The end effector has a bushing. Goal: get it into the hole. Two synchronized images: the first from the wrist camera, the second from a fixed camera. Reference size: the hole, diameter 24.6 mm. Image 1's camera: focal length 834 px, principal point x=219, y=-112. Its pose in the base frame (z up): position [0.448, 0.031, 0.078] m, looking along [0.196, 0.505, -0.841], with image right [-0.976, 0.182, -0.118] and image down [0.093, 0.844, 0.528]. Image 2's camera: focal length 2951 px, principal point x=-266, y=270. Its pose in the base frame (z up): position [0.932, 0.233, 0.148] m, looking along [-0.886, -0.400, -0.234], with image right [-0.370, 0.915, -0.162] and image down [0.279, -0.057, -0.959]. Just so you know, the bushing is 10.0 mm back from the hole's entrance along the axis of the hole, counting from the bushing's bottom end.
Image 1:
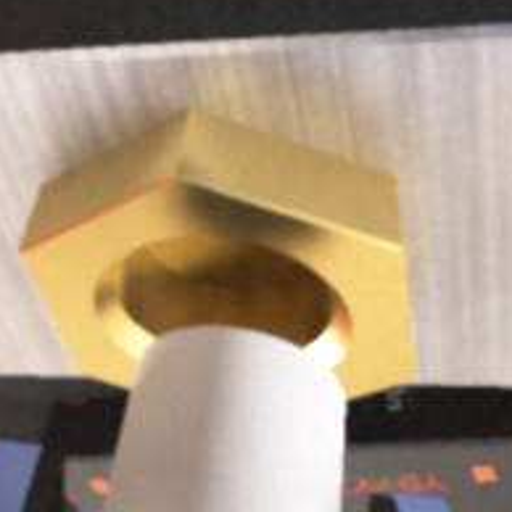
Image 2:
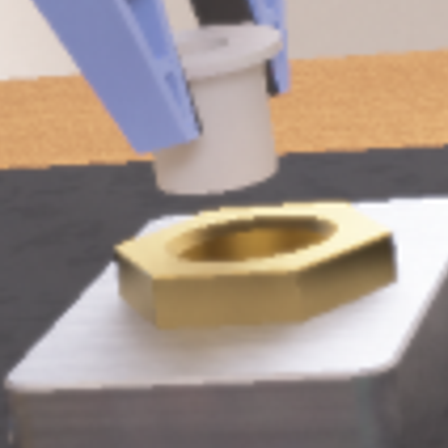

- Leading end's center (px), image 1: x=239, y=387
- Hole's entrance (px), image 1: x=220, y=318
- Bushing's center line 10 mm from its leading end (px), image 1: x=222, y=507
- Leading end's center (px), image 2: x=217, y=175
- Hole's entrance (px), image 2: x=250, y=238
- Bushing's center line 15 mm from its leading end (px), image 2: x=204, y=88
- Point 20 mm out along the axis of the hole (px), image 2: x=236, y=119
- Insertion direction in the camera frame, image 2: [0.16, 0.96, 0.23]
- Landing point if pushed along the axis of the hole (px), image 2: x=224, y=233
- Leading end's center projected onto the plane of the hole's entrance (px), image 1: x=248, y=289
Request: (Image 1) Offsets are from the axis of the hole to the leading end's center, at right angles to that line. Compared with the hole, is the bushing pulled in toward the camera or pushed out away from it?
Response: Pulled in
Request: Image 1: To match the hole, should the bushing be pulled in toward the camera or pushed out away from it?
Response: Pushed out
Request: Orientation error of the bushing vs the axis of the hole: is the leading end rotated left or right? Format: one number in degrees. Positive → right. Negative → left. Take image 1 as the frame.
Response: 3
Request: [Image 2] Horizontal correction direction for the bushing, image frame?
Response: right
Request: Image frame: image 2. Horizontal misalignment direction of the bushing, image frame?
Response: left
